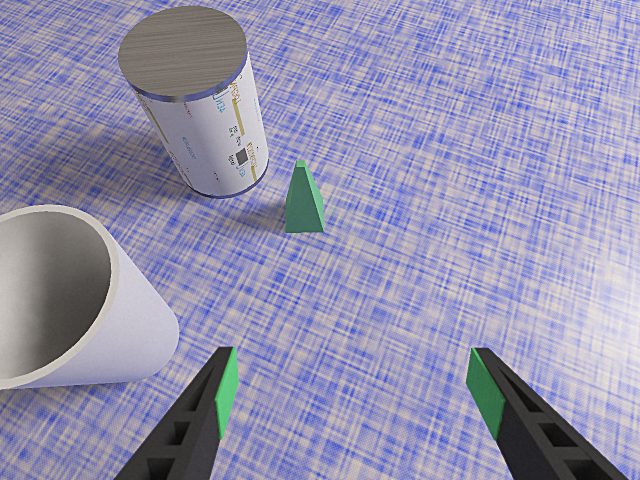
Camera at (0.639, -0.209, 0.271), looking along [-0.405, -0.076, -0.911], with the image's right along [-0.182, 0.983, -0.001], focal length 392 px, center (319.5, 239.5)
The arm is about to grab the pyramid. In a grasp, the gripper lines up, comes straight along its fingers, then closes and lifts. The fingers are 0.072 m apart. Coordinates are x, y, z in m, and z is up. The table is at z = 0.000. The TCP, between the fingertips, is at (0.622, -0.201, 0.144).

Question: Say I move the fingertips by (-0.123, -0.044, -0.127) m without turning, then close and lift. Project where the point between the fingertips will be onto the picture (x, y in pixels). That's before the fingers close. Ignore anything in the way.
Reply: (305, 205)

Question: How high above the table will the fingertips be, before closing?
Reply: 0.017 m

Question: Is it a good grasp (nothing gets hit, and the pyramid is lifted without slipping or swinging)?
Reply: Yes
